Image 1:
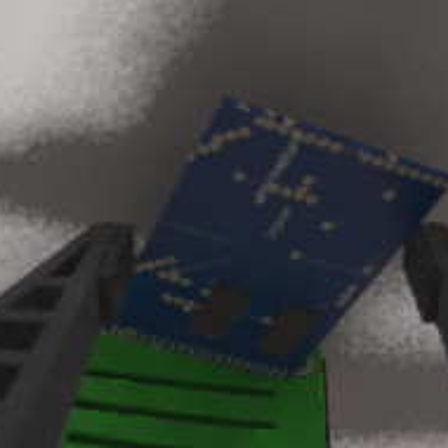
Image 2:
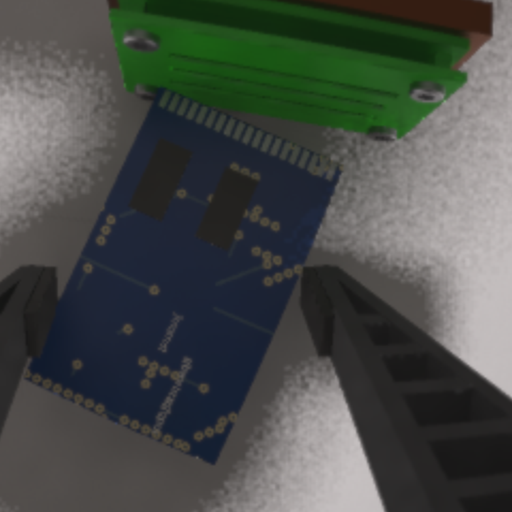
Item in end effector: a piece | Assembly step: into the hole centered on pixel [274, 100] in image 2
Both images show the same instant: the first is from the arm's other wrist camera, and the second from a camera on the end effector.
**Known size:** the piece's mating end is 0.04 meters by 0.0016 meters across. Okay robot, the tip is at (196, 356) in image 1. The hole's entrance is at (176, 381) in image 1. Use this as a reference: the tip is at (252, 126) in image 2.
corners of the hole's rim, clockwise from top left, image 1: (78, 364), (275, 387), (275, 396), (76, 372)
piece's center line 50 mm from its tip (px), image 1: (305, 198)
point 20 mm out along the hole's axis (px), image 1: (187, 325)
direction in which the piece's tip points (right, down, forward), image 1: [-0.41, 0.73, 0.54]
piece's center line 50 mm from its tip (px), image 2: (147, 359)
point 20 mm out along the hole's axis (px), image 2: (258, 200)
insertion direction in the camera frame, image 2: [0.18, -0.95, 0.24]
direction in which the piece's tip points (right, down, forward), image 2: [0.41, -0.88, 0.23]
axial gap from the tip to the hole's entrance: 0.0049 m
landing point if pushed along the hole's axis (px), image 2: (255, 102)
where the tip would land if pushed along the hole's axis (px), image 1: (193, 369)
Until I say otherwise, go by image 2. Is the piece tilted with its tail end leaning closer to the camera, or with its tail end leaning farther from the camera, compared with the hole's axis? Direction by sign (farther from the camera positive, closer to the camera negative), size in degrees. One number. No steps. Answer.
-1.2
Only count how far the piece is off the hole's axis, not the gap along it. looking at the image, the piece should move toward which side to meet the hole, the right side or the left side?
the right side
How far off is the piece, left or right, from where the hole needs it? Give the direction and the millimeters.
3.5 mm left
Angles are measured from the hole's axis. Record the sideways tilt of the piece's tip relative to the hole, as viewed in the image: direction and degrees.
Right, 13.9°
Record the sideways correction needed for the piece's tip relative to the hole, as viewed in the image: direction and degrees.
Left, 13.9°
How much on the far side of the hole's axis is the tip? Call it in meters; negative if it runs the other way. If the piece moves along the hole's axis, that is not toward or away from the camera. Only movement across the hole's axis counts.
+0.0033
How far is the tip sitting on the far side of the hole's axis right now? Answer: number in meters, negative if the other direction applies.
+0.0033
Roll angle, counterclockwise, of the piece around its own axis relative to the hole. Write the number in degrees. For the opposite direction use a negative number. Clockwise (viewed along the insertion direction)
-0.2
